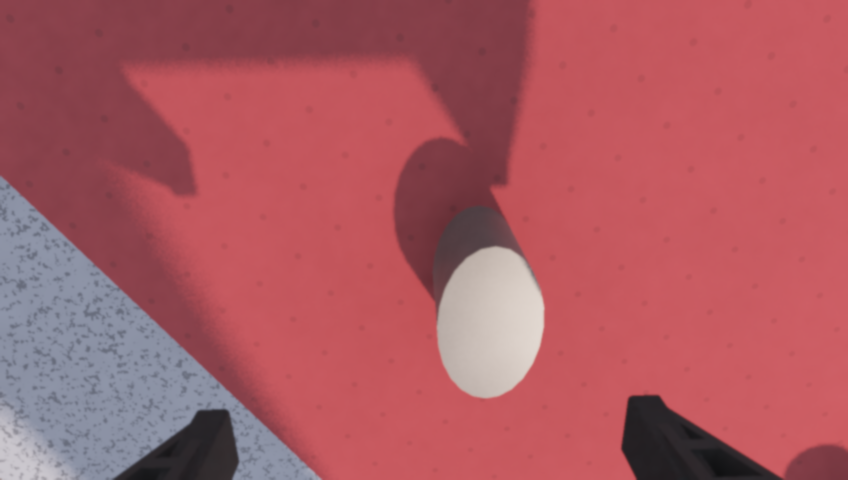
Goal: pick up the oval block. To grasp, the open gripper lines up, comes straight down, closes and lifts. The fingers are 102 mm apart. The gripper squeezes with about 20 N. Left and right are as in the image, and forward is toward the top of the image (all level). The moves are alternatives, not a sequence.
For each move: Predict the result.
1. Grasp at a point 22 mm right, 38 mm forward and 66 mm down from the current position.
It slips out as the fingers close.
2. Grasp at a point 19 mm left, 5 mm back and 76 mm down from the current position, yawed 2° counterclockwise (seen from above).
A finger hits the oval block on the way in.
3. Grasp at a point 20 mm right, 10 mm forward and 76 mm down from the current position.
It's held firmly, and lifts cleanly.
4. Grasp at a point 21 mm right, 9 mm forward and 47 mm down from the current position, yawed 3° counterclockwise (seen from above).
It's held firmly, and lifts cleanly.
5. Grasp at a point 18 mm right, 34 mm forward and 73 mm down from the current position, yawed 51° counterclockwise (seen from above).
It slips out as the fingers close.
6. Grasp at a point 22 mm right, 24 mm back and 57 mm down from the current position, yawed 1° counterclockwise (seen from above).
It slips out as the fingers close.
